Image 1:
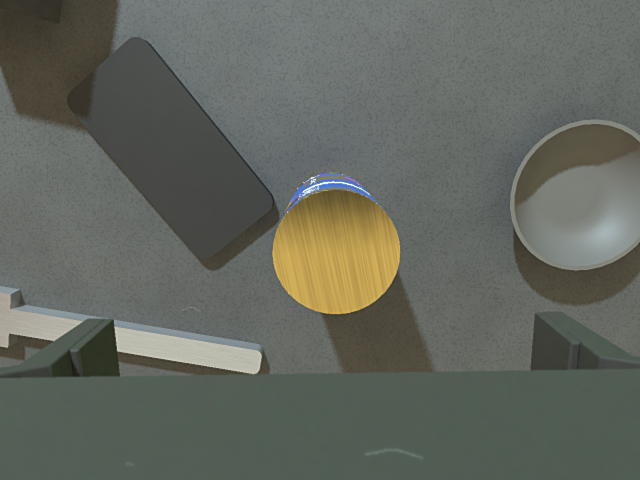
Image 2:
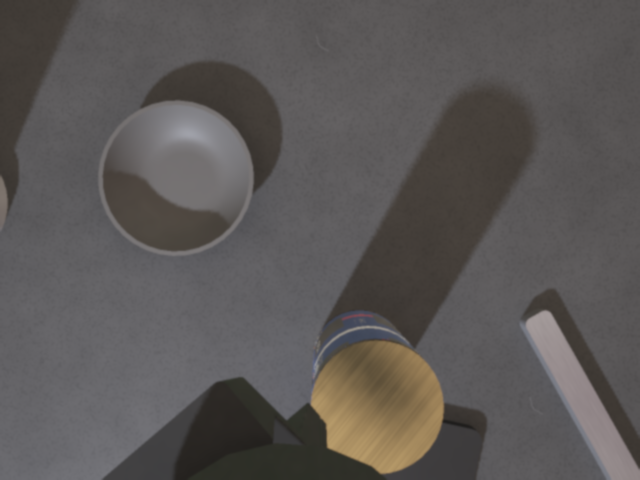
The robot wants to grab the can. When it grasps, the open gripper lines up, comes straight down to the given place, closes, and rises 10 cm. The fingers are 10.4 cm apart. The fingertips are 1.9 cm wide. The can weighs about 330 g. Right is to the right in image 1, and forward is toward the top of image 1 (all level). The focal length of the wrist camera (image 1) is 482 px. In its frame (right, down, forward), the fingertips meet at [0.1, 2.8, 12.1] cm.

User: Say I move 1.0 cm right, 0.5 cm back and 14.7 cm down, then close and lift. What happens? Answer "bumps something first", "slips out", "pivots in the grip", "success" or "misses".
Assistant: success

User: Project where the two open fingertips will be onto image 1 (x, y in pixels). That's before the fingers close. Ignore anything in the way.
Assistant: [245, 245] and [434, 242]

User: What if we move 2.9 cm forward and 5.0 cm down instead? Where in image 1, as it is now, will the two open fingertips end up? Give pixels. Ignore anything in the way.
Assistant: [171, 209] and [475, 204]
